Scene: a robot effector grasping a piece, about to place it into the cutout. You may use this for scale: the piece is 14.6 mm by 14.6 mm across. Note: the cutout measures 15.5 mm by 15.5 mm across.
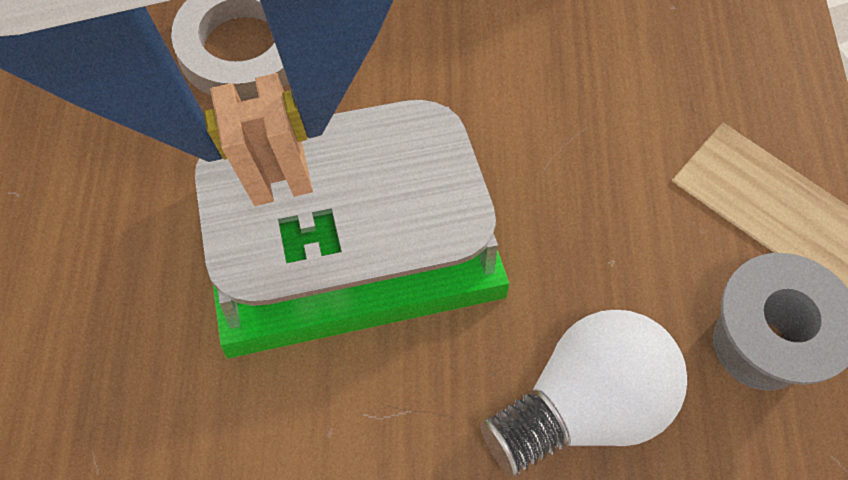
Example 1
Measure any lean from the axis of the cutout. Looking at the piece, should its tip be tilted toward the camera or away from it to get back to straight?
toward

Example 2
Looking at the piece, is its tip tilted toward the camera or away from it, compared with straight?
away

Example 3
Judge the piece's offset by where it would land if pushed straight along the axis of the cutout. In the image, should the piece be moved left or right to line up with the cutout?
Right

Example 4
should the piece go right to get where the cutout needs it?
yes

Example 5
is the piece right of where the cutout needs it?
no

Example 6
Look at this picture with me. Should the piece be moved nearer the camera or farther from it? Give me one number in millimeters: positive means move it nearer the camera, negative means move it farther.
-2.0 mm

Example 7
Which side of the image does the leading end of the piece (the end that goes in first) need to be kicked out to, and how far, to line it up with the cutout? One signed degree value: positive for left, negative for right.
4.9°

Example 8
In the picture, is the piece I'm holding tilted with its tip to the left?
No
